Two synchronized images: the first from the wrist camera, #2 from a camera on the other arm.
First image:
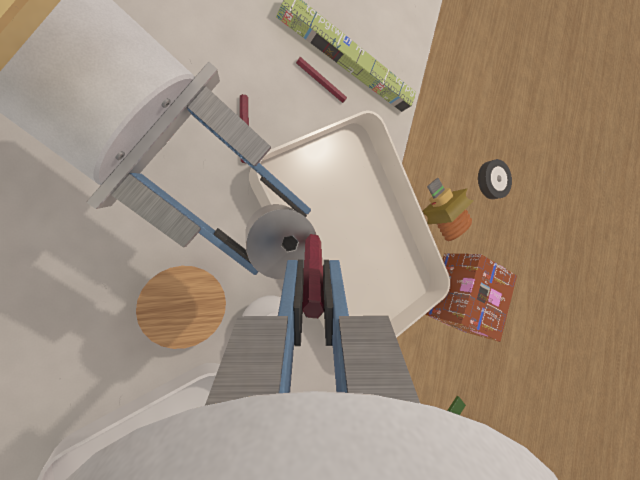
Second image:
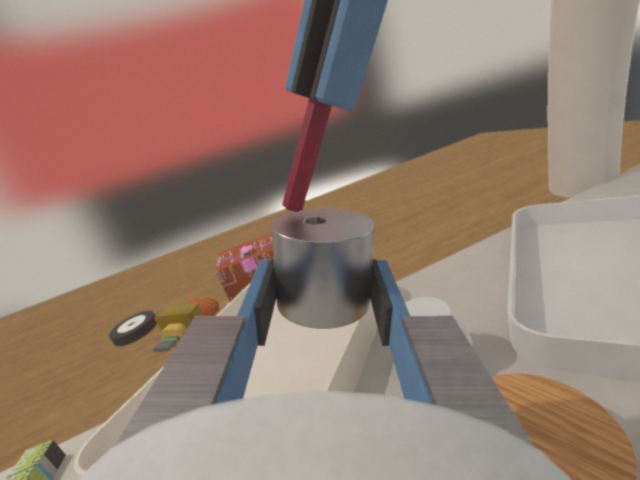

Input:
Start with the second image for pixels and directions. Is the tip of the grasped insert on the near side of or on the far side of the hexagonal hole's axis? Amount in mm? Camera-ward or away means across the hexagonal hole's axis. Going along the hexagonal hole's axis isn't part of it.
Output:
far side, 9 mm
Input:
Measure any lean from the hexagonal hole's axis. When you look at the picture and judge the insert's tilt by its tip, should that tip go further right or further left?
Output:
The tip should go further right.
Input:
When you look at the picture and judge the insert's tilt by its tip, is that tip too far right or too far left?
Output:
The tip is too far left.
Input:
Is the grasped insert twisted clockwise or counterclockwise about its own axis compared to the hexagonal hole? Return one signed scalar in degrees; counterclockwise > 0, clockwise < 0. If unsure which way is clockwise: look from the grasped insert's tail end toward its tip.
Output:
-17.1
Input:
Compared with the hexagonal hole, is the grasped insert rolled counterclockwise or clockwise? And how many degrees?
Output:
clockwise, 17.1°
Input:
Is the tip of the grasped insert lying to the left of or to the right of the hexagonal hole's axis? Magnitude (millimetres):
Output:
left, 9 mm
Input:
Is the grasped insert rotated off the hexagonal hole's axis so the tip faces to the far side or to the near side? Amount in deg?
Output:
far side, 2.8°
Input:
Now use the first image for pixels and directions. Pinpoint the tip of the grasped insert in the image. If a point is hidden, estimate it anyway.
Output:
(313,240)
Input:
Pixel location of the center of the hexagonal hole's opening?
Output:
(289,243)
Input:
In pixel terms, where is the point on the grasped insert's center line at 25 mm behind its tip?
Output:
(313,260)
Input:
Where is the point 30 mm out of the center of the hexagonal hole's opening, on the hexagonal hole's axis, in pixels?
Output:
(299,256)
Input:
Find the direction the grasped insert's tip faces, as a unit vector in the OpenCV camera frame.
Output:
[-0.02, -0.38, 0.92]
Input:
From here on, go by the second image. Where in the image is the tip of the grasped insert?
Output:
(292,208)
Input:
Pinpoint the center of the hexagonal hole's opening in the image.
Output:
(315,220)
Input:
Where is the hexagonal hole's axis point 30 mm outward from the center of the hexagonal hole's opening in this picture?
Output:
(314,141)
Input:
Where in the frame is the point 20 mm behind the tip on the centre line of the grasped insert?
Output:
(304,161)
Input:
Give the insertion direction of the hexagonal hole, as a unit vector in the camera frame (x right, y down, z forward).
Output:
[0.01, 0.93, 0.37]
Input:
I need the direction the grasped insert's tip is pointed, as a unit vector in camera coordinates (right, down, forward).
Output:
[-0.28, 0.88, 0.38]
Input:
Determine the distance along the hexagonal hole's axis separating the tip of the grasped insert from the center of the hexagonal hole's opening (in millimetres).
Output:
3 mm
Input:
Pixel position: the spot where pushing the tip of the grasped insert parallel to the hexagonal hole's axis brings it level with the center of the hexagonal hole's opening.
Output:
(292,214)
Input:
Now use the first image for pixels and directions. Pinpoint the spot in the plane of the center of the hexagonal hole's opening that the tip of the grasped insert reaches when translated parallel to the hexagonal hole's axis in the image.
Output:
(312,239)
